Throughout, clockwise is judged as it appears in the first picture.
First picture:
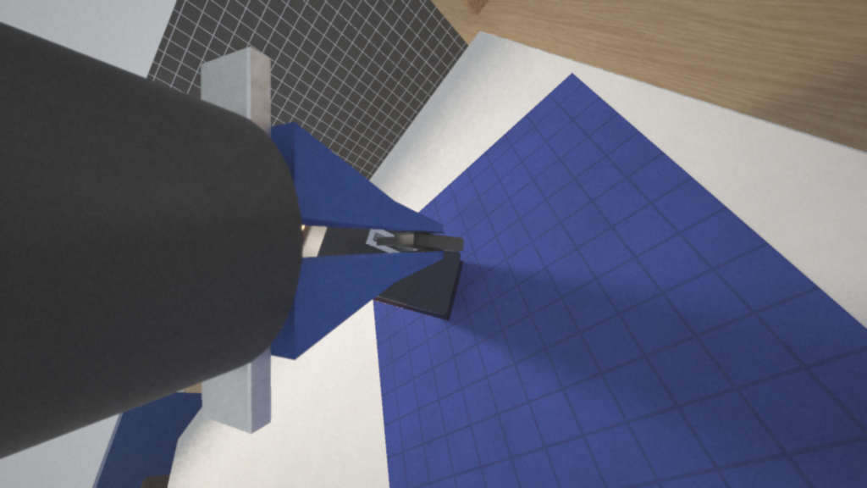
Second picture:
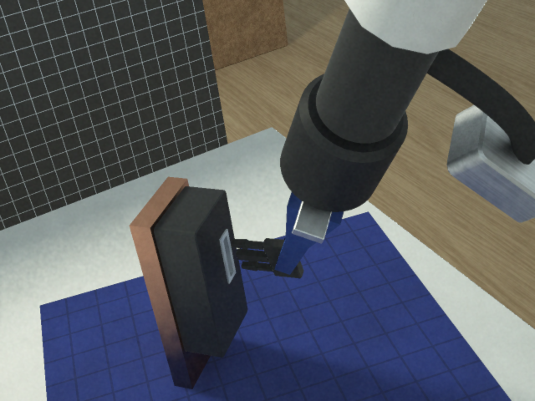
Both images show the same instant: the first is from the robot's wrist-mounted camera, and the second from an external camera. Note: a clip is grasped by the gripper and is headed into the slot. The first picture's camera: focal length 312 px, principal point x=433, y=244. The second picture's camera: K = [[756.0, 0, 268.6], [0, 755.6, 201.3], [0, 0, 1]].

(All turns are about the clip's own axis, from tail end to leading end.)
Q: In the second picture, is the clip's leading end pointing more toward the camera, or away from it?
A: away
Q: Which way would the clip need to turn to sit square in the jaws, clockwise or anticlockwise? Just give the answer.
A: anticlockwise
